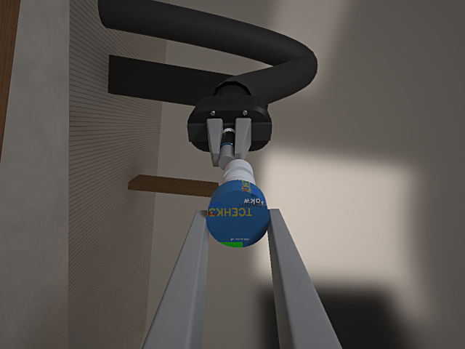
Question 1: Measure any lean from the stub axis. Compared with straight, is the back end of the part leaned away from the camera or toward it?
Toward the camera
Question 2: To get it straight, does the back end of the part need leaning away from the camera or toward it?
Away from the camera
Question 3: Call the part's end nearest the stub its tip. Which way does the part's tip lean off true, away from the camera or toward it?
Away
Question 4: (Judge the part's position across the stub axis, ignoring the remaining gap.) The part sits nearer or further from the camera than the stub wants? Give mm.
Further, 4.3 mm.
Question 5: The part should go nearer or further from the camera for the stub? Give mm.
Nearer, 4.3 mm.
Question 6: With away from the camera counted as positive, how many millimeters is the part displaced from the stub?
4.3 mm
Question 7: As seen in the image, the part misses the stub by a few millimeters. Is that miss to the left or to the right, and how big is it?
To the right, 10.1 mm
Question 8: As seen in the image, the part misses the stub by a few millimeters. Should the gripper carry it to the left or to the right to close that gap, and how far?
To the left, 10.1 mm
